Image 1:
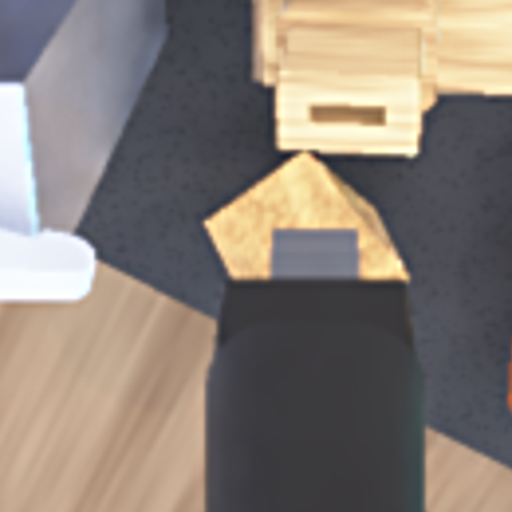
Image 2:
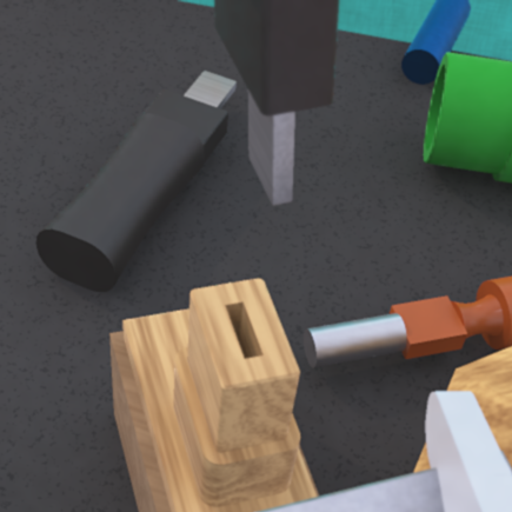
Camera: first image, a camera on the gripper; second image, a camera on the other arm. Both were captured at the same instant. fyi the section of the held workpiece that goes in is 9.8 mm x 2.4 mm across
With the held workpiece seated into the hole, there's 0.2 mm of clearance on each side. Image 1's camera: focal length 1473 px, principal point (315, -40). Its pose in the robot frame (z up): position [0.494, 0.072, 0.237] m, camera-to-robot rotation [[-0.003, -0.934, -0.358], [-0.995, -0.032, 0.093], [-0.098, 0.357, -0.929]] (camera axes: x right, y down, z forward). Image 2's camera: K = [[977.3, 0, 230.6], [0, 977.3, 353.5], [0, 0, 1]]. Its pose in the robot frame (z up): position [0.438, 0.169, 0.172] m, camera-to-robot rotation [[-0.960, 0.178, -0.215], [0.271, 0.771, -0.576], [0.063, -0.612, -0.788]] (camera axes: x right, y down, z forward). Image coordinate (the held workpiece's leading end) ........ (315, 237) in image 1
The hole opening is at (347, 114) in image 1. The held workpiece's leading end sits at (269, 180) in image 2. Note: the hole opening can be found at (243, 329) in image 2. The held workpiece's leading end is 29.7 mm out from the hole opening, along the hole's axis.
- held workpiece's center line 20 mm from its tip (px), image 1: (315, 333)
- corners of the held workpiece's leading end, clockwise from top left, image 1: (274, 229), (356, 229), (355, 246), (274, 246)
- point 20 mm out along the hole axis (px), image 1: (334, 191)
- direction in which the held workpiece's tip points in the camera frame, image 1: [0.00, -0.30, 0.95]
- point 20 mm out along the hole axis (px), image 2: (255, 230)
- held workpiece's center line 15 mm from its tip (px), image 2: (270, 68)
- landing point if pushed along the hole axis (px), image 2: (250, 336)
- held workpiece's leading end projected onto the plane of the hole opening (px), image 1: (337, 118)
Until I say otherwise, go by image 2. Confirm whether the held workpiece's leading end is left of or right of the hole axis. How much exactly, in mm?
1.0 mm right
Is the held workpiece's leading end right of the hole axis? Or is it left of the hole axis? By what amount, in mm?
1.0 mm right
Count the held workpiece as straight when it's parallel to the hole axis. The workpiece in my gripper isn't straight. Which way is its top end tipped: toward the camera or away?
Away from the camera.
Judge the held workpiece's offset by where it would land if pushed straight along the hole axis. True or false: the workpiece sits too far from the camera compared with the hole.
False
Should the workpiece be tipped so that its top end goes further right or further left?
right
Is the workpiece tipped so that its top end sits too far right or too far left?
left
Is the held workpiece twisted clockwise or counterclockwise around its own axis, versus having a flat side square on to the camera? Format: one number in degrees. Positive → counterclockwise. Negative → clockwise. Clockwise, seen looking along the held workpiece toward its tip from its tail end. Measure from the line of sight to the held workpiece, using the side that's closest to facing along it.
18
